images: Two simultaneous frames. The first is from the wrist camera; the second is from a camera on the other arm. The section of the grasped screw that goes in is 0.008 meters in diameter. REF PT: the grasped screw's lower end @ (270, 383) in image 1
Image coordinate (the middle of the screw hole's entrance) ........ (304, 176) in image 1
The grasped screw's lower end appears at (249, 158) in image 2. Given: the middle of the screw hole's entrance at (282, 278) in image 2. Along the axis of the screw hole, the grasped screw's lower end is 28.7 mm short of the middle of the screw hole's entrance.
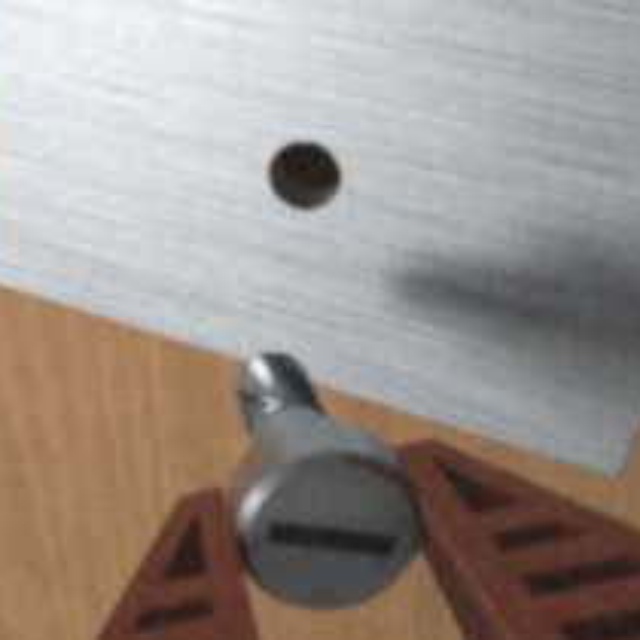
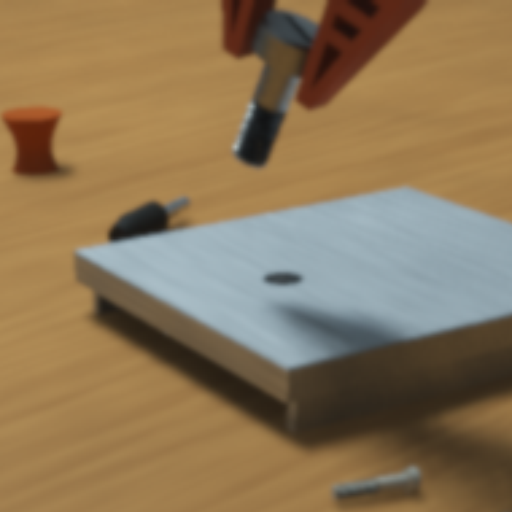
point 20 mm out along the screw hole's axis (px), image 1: (266, 236)
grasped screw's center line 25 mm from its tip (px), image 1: (324, 519)
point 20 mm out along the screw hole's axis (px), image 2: (284, 187)
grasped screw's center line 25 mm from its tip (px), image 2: (293, 41)
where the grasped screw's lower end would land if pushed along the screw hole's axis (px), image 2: (248, 294)
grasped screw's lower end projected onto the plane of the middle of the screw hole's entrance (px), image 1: (322, 271)
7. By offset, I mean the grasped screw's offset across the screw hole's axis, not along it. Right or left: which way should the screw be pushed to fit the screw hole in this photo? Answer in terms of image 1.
It should be pushed to the left.
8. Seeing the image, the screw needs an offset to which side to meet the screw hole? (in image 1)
The left
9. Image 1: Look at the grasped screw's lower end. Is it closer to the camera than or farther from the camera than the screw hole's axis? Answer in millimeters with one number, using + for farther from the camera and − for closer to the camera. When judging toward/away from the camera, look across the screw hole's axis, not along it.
11.0
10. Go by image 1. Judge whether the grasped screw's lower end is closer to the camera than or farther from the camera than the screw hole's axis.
farther
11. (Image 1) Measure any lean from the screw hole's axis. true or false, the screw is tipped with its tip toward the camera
false
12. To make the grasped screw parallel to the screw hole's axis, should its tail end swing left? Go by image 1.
yes
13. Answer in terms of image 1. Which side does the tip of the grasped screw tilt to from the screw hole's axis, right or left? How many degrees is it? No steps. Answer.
left, 19°
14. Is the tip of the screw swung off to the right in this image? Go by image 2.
No.
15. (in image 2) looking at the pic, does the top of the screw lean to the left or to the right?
right
